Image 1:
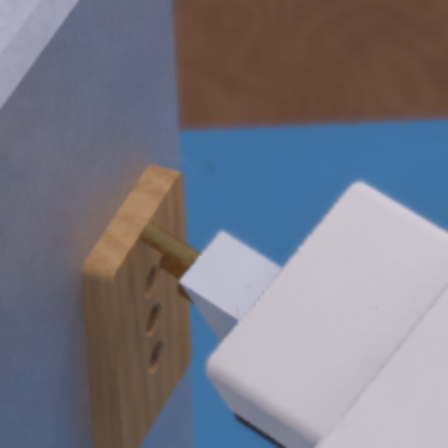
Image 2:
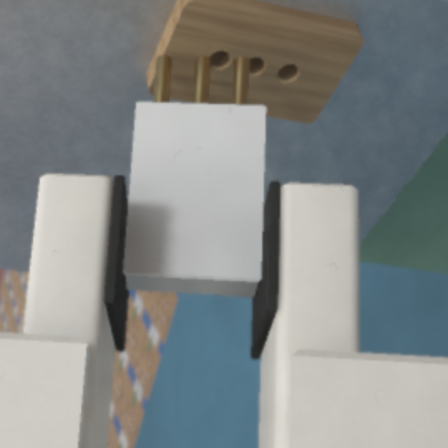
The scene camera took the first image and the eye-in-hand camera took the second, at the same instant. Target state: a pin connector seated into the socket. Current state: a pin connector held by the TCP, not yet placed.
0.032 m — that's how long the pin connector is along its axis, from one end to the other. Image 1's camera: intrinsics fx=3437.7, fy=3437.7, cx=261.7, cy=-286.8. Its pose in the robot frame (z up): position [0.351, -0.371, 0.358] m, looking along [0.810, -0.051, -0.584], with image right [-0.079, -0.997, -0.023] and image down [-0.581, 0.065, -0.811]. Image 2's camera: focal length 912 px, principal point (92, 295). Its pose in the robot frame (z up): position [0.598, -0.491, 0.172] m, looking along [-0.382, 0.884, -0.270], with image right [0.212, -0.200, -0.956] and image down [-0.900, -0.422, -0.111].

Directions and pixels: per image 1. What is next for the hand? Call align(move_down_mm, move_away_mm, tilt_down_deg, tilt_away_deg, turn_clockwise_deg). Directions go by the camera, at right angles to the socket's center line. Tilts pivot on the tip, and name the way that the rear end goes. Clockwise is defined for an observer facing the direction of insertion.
align(5.7, 5.7, -13, 17, 21)
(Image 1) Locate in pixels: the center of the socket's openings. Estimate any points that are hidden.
(154, 319)
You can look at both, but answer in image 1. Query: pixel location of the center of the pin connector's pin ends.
(166, 259)
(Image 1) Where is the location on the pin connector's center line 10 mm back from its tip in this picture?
(242, 308)
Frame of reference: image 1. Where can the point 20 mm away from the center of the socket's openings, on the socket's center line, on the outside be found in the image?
(349, 378)
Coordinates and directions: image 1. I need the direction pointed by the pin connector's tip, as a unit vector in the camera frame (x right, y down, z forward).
[-0.71, -0.35, 0.61]
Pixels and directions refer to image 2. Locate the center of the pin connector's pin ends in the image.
(202, 60)
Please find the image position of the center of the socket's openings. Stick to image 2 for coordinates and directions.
(254, 67)
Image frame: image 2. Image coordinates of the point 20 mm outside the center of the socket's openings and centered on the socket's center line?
(284, 171)
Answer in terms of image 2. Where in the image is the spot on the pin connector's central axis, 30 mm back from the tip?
(191, 273)
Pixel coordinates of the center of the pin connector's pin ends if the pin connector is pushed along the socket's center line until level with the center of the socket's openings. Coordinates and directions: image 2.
(201, 53)
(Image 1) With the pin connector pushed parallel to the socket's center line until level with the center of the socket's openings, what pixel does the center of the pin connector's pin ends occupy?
(152, 255)
